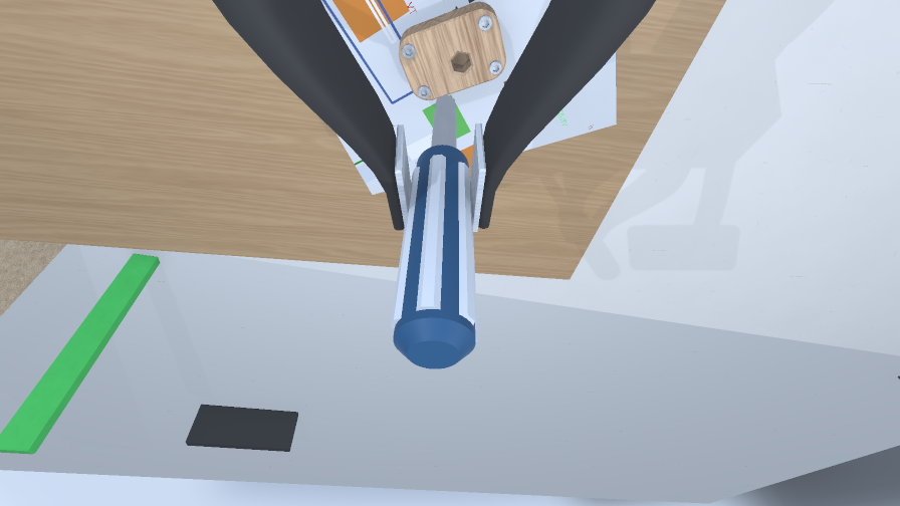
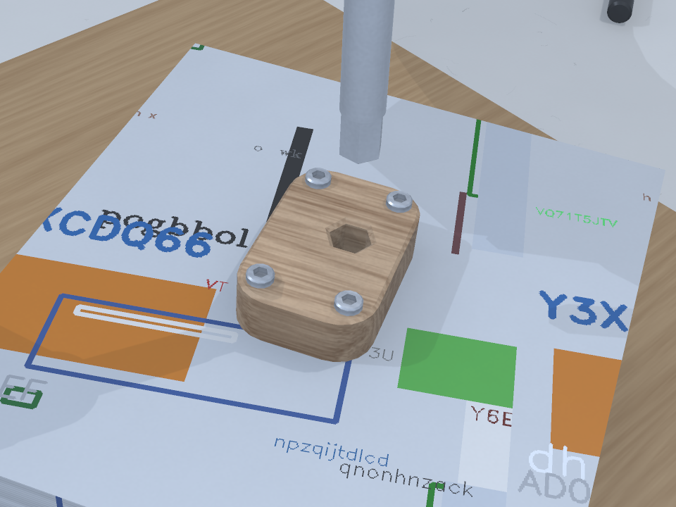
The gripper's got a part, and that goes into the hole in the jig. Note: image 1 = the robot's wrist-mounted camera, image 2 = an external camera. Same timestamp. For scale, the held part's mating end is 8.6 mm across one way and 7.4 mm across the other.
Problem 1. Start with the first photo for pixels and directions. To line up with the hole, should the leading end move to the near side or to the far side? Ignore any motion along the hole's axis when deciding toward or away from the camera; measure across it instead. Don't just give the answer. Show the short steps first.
The first photo: leading end at (445, 104), hole at (461, 63)
The second photo: leading end at (360, 151), hole at (350, 235)
Let g be the gap along the axis, d the offset away from the first photo's camera, and s the offset to the right in the first photo
s ≈ -7.9 mm
In the first photo it looks 13.4 mm out along the axis: 0.35 g + 0.93 d + 0.05 s = 13.4
In the second photo it looks 15.8 mm out along the axis: 0.75 g - 0.3 d + 0.59 s = 15.8
Solving: g = 28.9 mm, d = 4.0 mm
Answer: near side
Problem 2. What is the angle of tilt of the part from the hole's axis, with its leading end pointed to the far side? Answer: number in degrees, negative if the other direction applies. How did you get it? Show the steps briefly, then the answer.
Leading end at (445, 104)
50 mm back along its center line: (442, 174)
If it were straight, that would be at (449, 177)
The difference has a component of 4.0 px to the near side
At about 2.68 px/mm, that's 4.0 / 2.68 = 1.5 mm
Its back end leans asin(1.5 / 50) = 2° that way, so its leading end points to the far side
Answer: 2
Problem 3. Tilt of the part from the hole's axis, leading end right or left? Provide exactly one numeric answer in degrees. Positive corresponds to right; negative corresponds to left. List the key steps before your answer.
Leading end at (445, 104)
50 mm back along its center line: (442, 174)
If it were straight, that would be at (449, 177)
The difference has a component of 6.2 px left
At about 3.23 px/mm, that's 6.2 / 3.23 = 1.9 mm
Its back end leans asin(1.9 / 50) = 2° that way, so its leading end points right
Answer: 2
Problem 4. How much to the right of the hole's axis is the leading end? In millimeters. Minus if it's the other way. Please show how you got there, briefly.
Leading end at (445, 104), hole at (461, 63)
Gap along the axis ≈ 28.9 mm
Pushed straight in, it lands at (444, 74)
Its miss has a component of 17.7 px left
Scale that way ≈ 2.24 px/mm
Offset = 17.7 / 2.24 = 7.9 mm
Answer: -7.9
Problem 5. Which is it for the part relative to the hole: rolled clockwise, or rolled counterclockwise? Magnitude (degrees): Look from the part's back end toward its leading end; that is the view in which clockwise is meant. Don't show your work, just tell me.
clockwise, 18°
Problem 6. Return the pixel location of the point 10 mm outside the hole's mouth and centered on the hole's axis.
(462, 72)
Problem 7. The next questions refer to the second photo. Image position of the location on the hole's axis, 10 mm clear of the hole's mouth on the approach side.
(355, 199)
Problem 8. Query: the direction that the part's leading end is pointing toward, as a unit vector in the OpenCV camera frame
[-0.04, 0.72, 0.69]
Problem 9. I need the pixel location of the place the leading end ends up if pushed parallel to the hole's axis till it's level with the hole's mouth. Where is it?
(346, 263)
